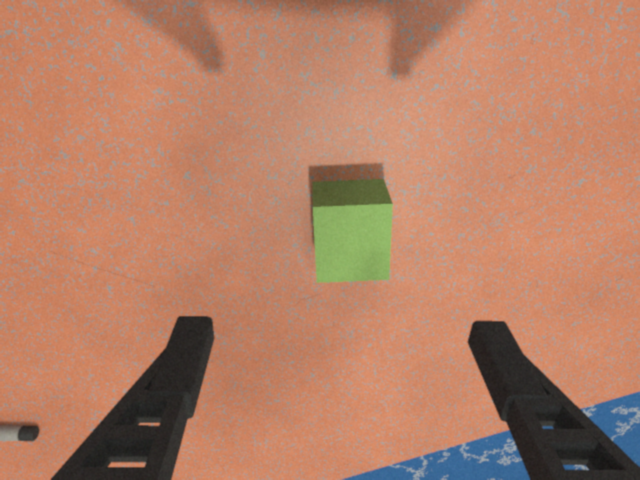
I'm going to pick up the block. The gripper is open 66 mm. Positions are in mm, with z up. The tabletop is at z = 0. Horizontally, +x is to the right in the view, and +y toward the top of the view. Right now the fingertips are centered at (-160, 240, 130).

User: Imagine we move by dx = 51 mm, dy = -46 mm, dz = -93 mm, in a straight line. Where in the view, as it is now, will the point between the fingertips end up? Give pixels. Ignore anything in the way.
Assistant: (432, 273)

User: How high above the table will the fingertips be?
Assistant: 38 mm

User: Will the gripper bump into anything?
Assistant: No.

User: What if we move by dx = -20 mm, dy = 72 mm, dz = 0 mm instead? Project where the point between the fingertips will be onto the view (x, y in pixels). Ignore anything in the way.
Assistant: (241, 20)

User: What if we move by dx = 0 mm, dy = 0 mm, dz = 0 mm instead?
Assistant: (341, 329)

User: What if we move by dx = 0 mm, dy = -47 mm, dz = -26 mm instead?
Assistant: (333, 379)

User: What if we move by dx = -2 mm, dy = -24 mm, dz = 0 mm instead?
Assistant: (334, 395)

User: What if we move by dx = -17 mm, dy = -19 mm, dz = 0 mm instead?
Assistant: (281, 383)

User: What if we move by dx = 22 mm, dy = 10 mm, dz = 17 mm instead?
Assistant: (451, 344)

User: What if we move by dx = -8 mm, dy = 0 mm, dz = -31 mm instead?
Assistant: (310, 264)

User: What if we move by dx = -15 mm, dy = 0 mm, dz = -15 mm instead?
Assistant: (286, 294)
